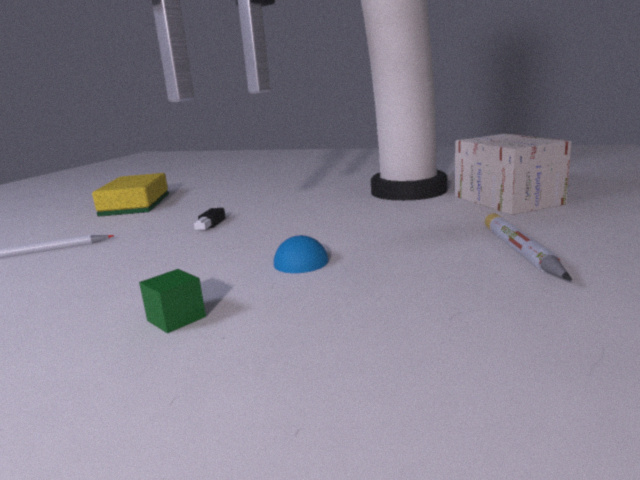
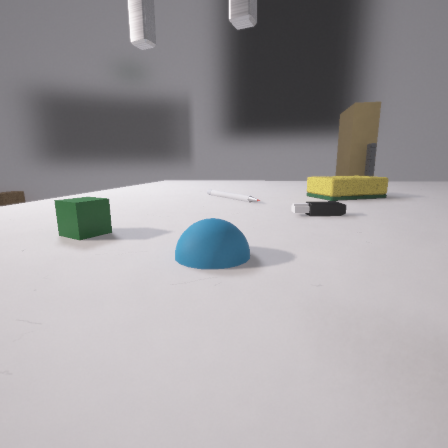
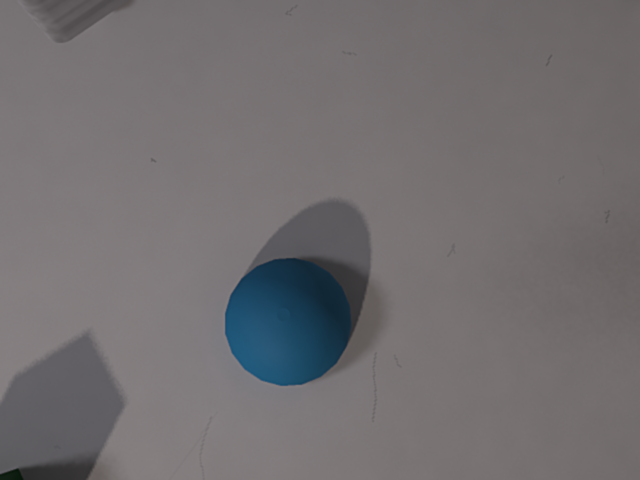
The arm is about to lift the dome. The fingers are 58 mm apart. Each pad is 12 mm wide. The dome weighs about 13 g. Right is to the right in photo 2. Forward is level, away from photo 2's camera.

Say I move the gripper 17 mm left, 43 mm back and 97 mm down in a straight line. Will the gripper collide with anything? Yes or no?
No
